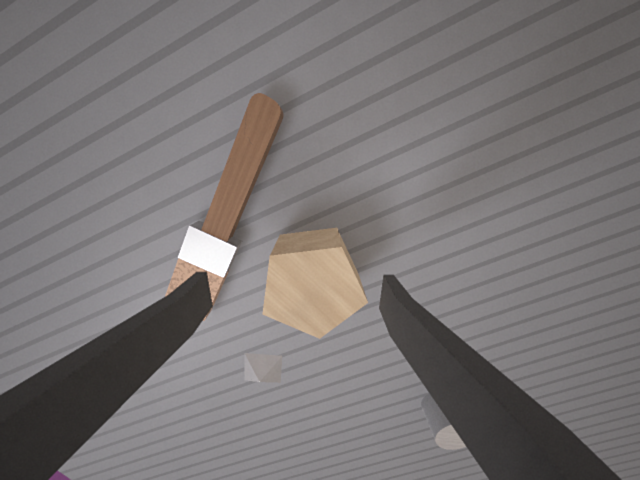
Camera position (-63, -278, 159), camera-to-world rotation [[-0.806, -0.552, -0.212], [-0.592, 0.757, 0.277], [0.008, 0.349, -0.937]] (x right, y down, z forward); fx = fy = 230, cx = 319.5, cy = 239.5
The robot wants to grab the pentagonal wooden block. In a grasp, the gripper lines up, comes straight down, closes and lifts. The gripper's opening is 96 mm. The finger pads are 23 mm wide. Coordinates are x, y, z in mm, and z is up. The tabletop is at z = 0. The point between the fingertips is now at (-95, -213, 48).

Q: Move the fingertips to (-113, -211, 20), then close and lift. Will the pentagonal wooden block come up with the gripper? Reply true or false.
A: true

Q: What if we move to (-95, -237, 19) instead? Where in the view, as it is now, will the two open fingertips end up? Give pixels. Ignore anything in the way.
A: (247, 238) and (394, 241)

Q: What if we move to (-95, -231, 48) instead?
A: (225, 265) and (403, 268)
